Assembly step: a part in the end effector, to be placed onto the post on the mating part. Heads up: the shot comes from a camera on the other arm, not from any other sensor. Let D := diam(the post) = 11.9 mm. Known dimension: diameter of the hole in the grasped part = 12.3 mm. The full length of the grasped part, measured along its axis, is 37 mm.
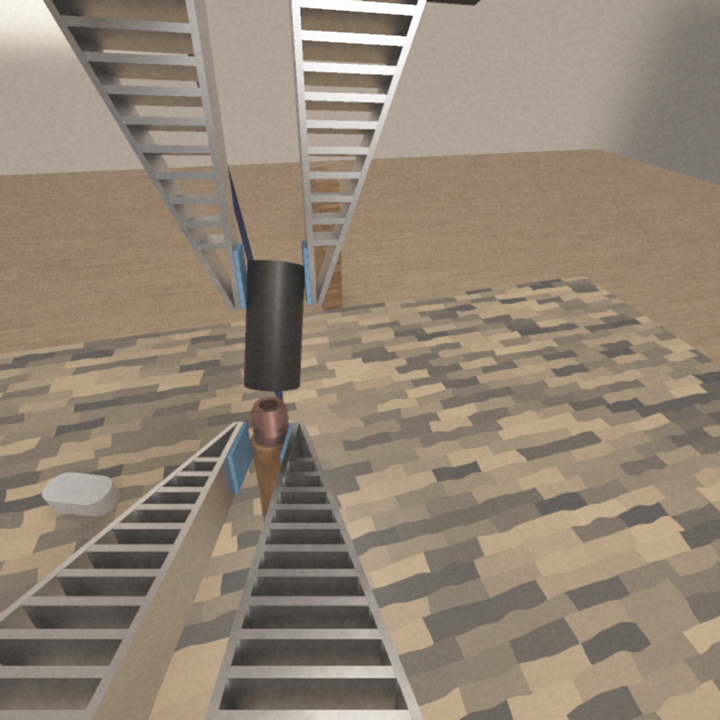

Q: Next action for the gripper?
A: Swing the part's rear end 9 degrees to the left and 19 degrees nearer to the camera, pivoting on its leading end. Move the part 0.0019 m to the left. Then push it straight on.
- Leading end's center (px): x=272, y=386
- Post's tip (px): x=268, y=404
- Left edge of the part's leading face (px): x=243, y=386
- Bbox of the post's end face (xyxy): [253, 396, 283, 412]
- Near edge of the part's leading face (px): x=274, y=391
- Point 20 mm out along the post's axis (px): x=260, y=346
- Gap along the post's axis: 0.0060 m
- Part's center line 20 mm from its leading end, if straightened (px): x=264, y=326
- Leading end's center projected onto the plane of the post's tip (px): x=274, y=402
